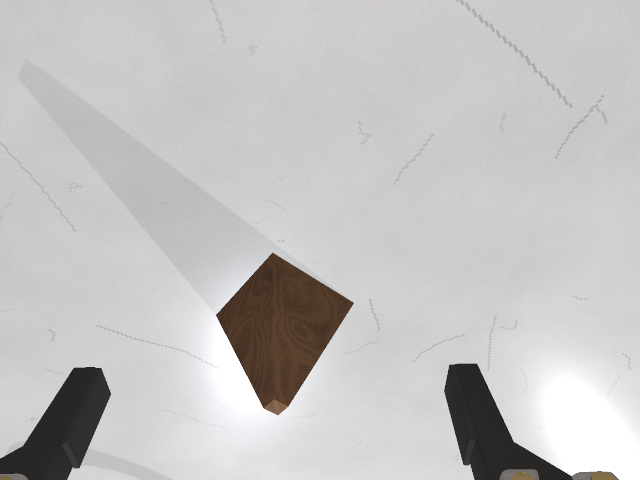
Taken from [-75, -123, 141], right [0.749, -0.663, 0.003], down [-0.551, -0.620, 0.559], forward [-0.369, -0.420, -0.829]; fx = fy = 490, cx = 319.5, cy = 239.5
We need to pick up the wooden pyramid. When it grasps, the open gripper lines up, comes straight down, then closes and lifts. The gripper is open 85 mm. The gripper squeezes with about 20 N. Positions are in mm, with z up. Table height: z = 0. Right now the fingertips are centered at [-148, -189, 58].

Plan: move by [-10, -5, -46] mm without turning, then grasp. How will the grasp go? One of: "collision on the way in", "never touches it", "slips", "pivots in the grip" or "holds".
slips

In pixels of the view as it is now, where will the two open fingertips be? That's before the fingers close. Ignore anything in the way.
[149, 294] and [399, 291]

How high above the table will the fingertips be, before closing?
12 mm
